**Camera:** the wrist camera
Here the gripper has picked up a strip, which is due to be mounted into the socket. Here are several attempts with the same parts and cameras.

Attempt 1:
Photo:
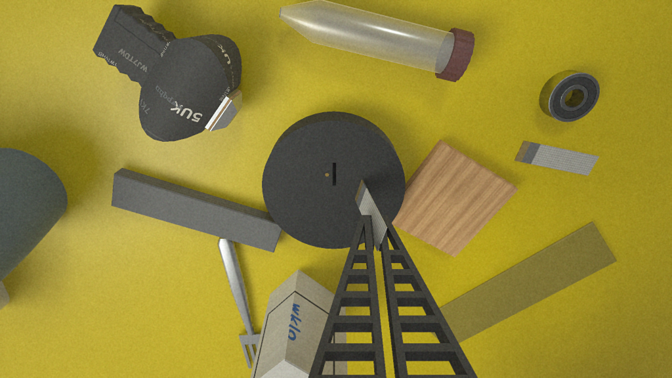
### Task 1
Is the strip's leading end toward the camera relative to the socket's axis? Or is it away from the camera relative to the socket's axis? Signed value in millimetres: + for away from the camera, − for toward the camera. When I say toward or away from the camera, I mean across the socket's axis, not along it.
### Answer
9.6
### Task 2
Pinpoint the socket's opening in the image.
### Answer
(334,174)
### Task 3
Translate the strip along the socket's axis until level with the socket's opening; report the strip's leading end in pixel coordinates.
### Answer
(358,189)
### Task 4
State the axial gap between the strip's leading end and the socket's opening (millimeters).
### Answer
0.6 mm

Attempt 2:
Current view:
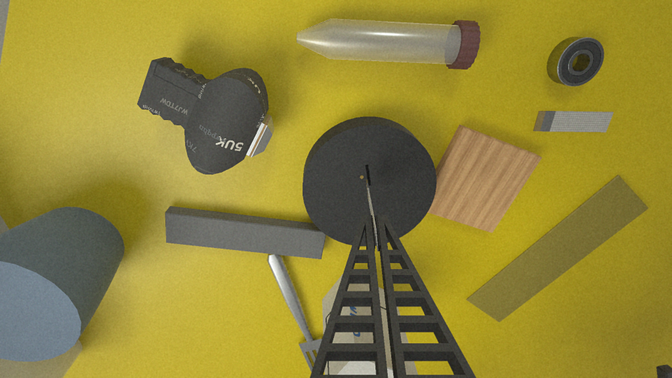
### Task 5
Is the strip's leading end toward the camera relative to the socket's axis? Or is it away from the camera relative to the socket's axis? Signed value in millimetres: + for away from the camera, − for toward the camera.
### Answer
2.9
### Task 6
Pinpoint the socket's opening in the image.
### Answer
(368,175)
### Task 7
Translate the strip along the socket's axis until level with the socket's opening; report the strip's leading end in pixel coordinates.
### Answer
(365,181)
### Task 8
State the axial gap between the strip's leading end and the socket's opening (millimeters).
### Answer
10.4 mm

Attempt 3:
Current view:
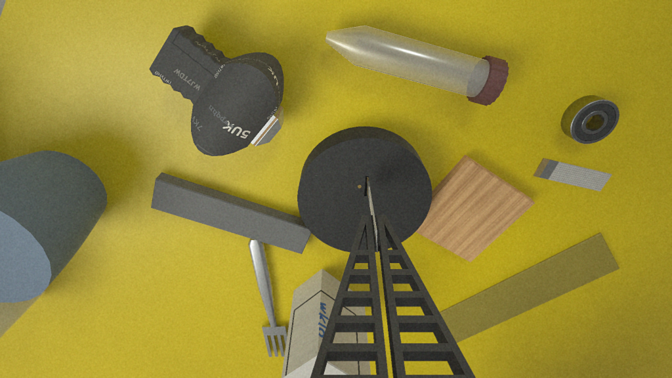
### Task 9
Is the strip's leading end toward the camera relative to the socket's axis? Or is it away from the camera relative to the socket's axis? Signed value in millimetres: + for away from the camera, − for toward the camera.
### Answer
-3.8
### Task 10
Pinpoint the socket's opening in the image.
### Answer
(366,186)
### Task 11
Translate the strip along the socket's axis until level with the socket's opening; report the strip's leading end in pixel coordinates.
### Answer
(367,180)
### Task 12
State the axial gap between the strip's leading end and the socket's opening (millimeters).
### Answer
7.8 mm

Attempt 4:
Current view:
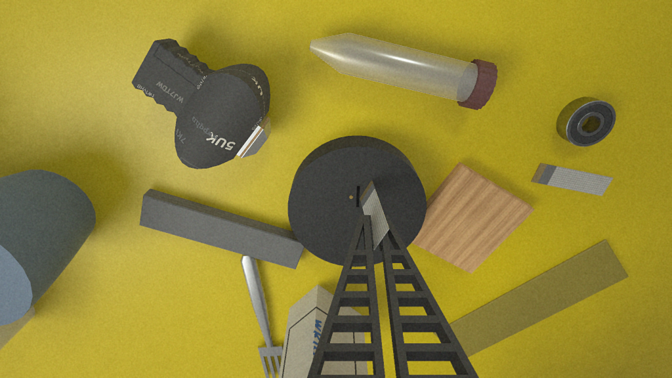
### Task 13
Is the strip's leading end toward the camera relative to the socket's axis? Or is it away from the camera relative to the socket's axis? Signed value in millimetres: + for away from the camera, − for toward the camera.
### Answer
-3.9
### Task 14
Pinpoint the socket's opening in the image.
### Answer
(358,196)
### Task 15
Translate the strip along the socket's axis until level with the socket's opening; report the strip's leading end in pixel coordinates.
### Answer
(366,189)
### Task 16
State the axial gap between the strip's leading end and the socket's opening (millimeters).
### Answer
0.3 mm

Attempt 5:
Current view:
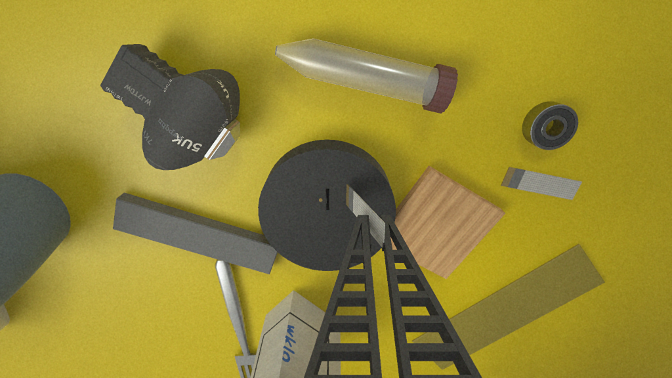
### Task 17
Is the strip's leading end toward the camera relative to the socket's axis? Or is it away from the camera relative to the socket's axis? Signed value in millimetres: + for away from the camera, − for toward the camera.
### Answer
-4.6
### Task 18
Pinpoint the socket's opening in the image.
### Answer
(327,199)
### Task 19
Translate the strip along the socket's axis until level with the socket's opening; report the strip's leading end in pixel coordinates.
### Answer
(346,192)
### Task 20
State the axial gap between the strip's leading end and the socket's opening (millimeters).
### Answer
2.9 mm

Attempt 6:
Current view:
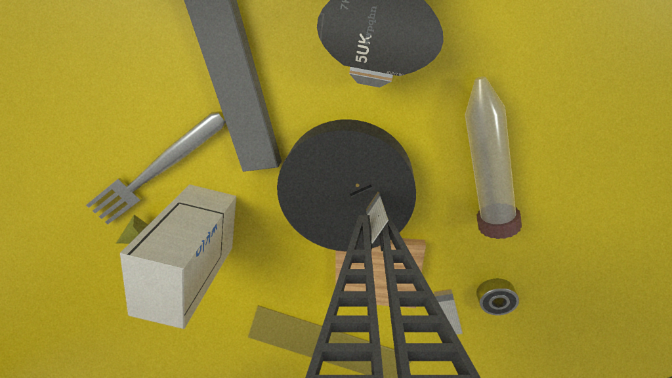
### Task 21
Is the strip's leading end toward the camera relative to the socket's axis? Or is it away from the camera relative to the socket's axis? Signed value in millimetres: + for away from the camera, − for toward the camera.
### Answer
4.4
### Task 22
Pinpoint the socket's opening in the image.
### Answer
(360,190)
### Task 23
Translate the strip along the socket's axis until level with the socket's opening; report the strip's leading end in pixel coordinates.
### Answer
(372,198)
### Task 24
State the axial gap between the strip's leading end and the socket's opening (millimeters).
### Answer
2.5 mm
